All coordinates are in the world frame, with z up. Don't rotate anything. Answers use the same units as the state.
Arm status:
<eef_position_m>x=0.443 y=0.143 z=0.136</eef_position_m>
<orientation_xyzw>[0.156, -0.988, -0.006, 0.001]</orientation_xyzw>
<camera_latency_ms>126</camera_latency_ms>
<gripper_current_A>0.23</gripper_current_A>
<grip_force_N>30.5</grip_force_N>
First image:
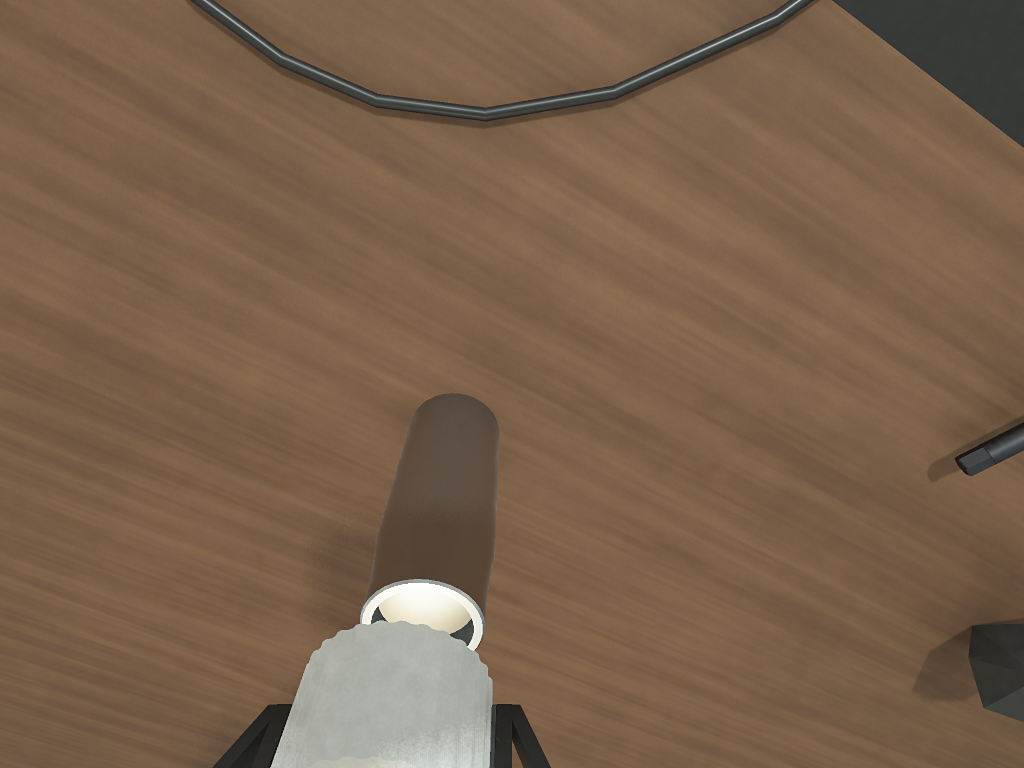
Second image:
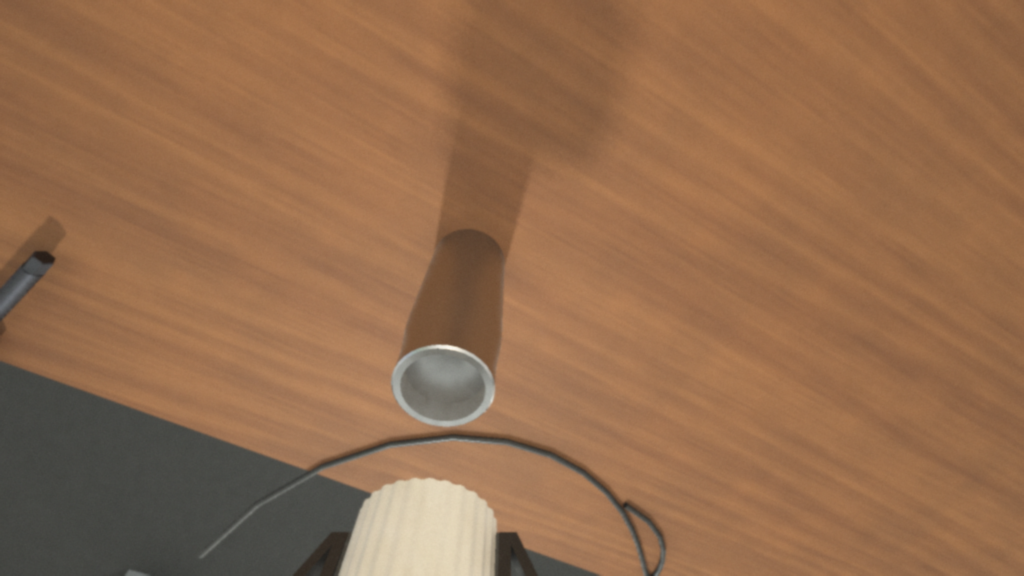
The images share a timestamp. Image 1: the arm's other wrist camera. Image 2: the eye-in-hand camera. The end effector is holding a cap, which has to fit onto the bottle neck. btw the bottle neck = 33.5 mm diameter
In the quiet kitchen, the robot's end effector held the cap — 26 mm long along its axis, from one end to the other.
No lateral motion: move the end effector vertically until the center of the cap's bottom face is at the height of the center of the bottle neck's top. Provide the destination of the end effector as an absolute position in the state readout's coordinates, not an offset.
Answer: x=0.443 y=0.143 z=0.103
